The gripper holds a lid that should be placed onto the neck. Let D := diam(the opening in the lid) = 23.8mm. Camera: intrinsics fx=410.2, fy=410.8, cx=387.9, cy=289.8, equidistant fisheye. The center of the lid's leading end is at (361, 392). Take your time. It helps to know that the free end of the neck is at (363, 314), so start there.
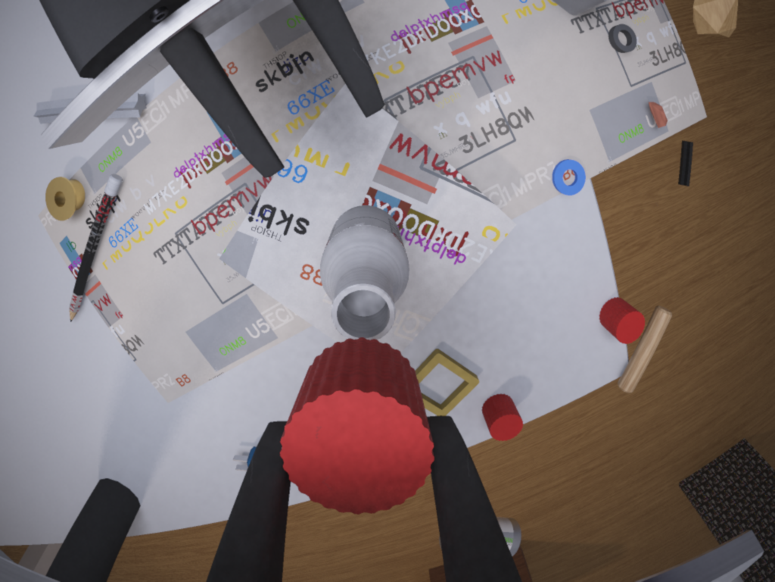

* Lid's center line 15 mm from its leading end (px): (359, 421)
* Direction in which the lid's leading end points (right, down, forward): [-0.03, -0.20, 0.98]
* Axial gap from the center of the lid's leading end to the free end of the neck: 4.57 cm
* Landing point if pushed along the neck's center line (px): (363, 314)
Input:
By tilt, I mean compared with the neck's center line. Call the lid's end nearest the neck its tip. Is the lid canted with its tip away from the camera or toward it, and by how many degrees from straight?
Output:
Tip away from the camera, 10°
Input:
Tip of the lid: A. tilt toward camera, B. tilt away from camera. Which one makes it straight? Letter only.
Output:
A
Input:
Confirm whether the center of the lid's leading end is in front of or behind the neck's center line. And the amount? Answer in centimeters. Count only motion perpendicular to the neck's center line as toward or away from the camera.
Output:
0.00 cm
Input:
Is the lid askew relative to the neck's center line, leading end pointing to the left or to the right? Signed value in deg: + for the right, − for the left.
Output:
+1
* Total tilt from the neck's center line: 10°
